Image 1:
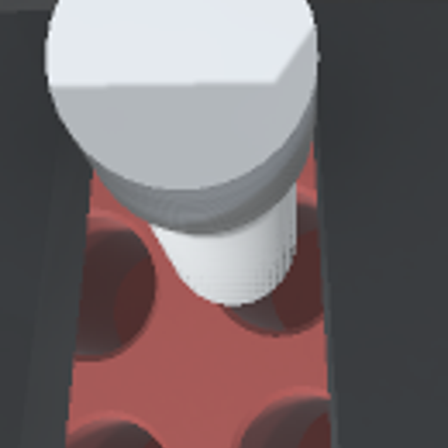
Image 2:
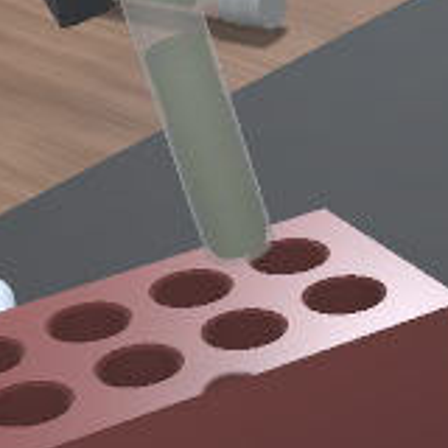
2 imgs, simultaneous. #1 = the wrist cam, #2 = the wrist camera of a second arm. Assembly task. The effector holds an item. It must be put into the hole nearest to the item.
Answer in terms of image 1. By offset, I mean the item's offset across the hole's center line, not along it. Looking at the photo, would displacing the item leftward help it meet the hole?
No
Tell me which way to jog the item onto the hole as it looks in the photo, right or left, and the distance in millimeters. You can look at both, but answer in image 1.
Right, 1.0 millimeters
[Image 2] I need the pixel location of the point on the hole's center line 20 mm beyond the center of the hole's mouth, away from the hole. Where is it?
(230, 208)
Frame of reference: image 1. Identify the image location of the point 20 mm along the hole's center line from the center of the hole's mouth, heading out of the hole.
(224, 226)
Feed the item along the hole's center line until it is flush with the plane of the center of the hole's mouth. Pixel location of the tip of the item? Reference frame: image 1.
(265, 258)
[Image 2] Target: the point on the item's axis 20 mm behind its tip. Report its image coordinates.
(203, 132)
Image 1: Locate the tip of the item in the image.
(232, 238)
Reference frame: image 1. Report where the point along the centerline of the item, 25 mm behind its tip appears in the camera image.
(217, 186)
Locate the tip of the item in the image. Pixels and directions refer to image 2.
(241, 248)
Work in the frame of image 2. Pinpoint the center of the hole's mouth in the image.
(244, 328)
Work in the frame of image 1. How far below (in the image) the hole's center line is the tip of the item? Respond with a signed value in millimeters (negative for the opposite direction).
0.1
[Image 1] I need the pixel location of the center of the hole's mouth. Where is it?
(276, 257)
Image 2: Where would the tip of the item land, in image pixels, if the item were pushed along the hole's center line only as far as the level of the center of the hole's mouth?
(250, 327)
